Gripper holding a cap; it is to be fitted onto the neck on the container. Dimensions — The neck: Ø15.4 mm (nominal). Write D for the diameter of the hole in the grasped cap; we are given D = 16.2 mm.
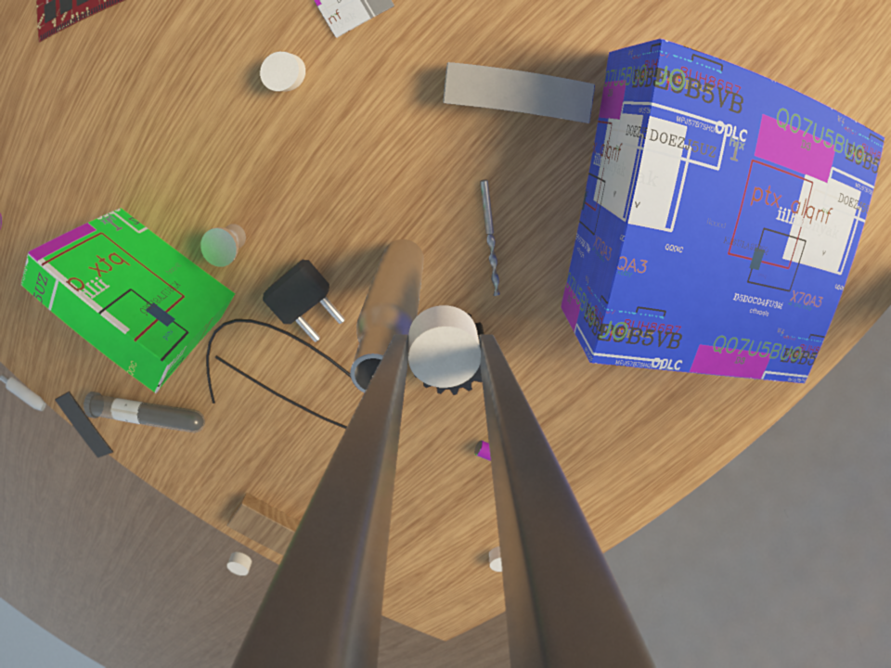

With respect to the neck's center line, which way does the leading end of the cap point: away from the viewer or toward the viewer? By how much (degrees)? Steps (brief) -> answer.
If it were straight, the cap would be seen about 27° from end-on
It's seen about 31° from end-on
Its rear end leans 31 - 27 = 4° away from the viewer, so its leading end points toward the viewer
Answer: 4° toward
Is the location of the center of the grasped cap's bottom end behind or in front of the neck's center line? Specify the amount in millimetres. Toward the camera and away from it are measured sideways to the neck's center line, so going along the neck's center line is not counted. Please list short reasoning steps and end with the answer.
Leading end at [442, 335], neck at [374, 375]
Gap along the axis ≈ 2.2 mm
Pushed straight on, it lands at [442, 331]
Its miss has a component of 53.0 px toward the viewer
Scale that way ≈ 2.9 px/mm
Offset = 53.0 / 2.9 = 18.3 mm
Answer: 18.3 mm in front
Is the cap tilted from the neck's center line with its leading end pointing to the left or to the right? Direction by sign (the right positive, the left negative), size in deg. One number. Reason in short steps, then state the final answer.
Leading end at [442, 335]
10 mm back along its center line: [444, 354]
If it were straight, that would be at [442, 351]
The difference has a component of 2.3 px to the right
At about 3.69 px/mm, that's 2.3 / 3.69 = 0.6 mm
Its rear end leans asin(0.6 / 10) = 3° that way, so its leading end points to the left
Answer: -3
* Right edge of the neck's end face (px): [399, 379]
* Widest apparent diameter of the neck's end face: 49 px
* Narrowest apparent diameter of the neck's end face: 42 px
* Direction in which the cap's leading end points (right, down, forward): [-0.05, -0.52, 0.85]
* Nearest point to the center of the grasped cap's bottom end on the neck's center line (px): [373, 379]
